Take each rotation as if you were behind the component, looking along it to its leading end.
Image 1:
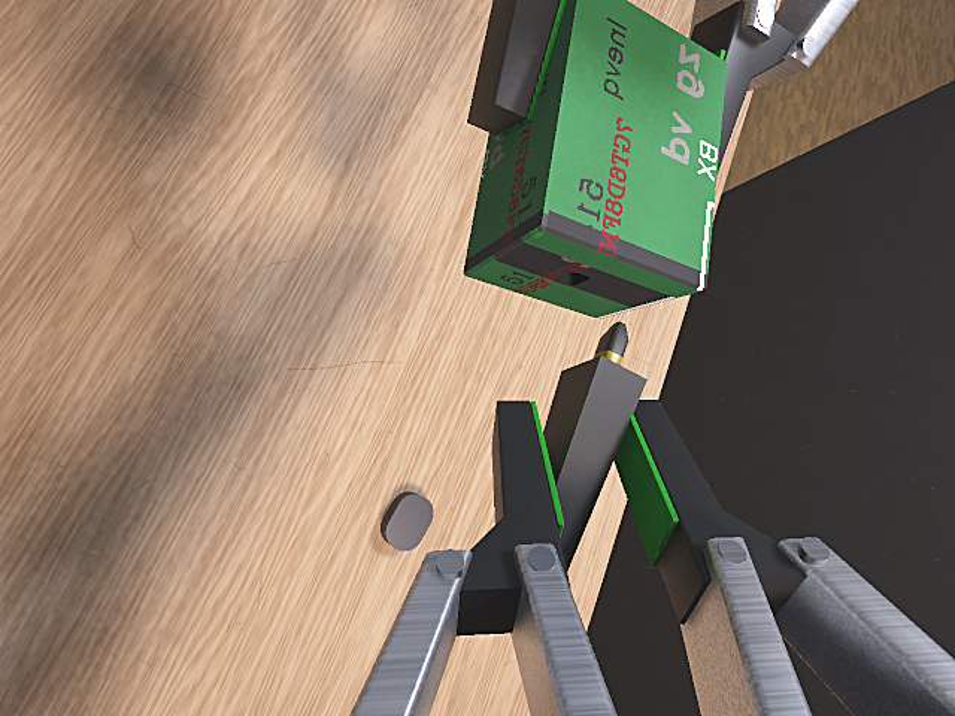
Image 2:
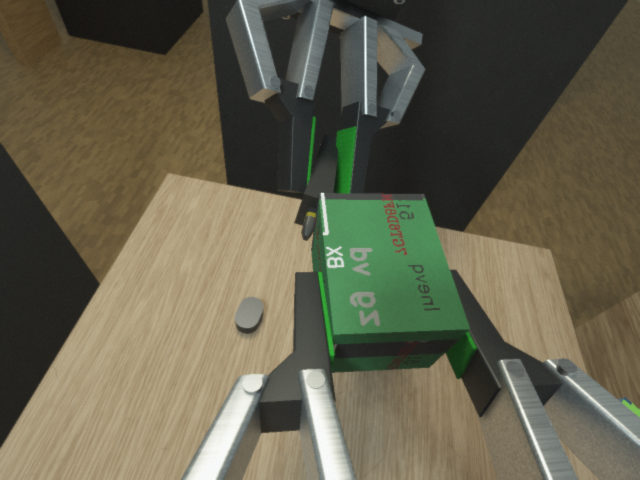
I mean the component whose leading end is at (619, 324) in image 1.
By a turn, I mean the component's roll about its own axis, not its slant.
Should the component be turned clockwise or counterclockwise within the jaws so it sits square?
Counterclockwise
